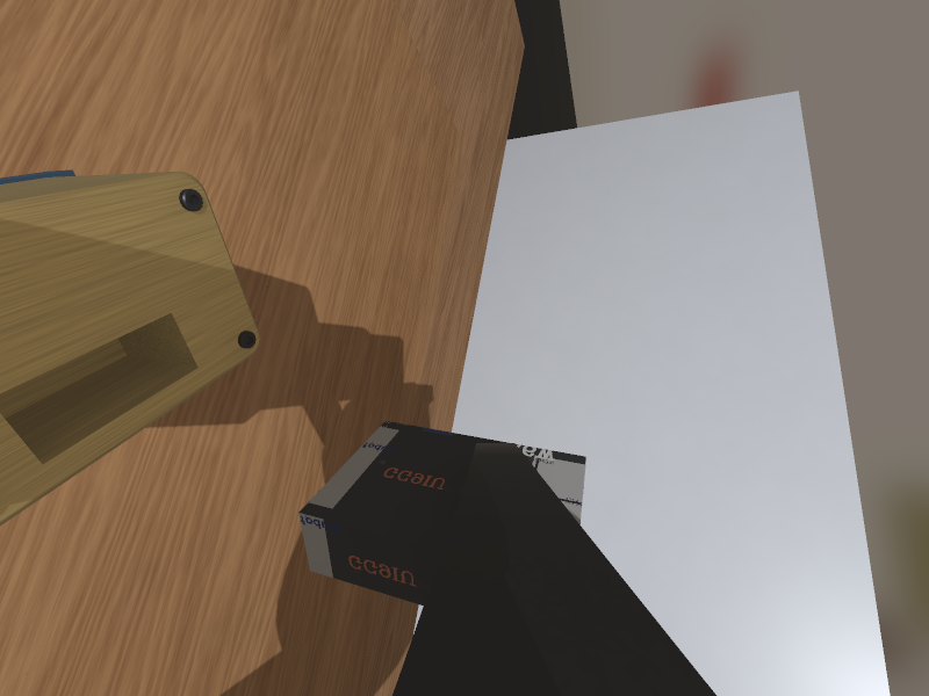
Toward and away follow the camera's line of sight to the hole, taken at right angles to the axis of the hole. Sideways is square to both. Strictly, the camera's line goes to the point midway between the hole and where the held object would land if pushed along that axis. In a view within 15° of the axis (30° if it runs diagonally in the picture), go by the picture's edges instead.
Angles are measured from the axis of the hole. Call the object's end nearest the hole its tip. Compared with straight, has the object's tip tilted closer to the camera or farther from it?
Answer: Closer to the camera.
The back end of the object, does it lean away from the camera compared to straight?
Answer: Yes
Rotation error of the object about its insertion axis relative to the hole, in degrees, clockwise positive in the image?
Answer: +9.6
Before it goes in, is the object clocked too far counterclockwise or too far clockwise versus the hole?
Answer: clockwise
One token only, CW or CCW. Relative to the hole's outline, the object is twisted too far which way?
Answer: CW
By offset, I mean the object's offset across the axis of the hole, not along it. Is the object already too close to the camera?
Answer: No
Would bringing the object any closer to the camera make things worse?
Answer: No
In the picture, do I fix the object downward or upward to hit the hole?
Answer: Fix it upward in the picture.
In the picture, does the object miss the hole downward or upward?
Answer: It misses downward in the picture.
